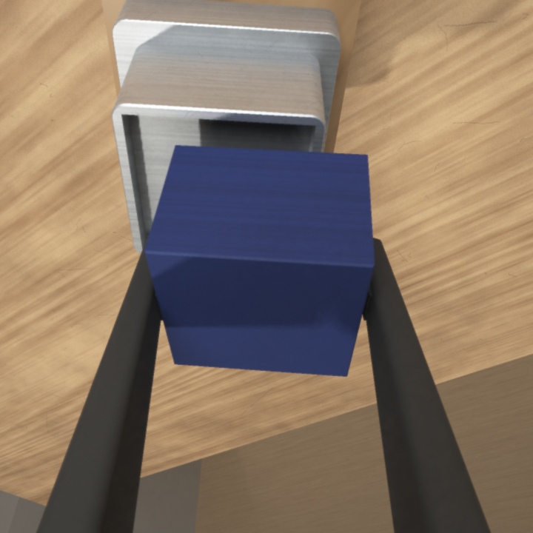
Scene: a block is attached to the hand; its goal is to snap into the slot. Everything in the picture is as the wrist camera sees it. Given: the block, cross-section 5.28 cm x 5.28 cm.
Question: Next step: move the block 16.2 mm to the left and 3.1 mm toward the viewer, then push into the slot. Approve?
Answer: Not yet. Swing the block's rear end 3° to the right and 3° toward the viewer, pivoting on its leading end. Roll it 3° clockwise, as seen from its rear end. Then make that move, and guide it straight in.
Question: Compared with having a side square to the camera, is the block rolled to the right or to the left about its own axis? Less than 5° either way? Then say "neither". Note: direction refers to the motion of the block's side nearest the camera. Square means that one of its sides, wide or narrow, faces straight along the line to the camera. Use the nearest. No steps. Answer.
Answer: neither
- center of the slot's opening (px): x=219, y=195
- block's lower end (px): x=270, y=216
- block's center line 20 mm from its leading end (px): x=265, y=266
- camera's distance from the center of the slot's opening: 17.2 cm
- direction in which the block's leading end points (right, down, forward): [0.08, -0.77, 0.63]
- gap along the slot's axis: 4.9 mm
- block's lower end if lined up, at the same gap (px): x=218, y=205
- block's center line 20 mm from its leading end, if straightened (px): x=269, y=263
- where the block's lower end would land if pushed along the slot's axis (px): x=270, y=206
